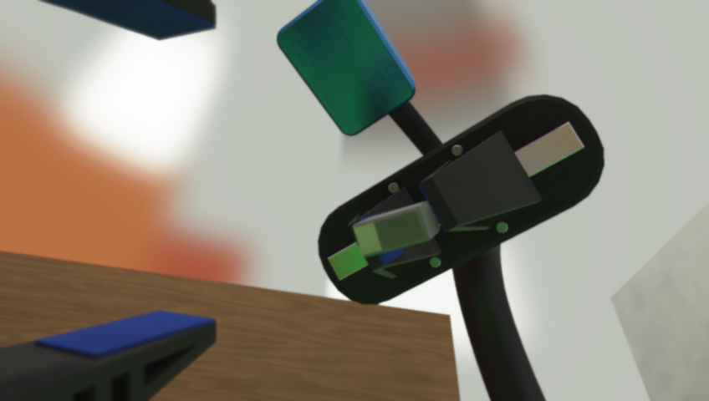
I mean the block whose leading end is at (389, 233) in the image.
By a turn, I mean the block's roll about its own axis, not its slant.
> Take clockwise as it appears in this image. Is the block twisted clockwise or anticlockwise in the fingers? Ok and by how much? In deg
13° clockwise
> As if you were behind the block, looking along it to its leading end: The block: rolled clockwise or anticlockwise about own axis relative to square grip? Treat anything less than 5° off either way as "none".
Anticlockwise
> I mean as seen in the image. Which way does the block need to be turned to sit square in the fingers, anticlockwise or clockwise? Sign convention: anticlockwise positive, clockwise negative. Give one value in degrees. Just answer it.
13
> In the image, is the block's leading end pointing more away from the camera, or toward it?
Toward
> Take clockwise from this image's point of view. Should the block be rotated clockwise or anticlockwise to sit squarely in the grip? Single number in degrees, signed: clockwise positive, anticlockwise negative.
-13
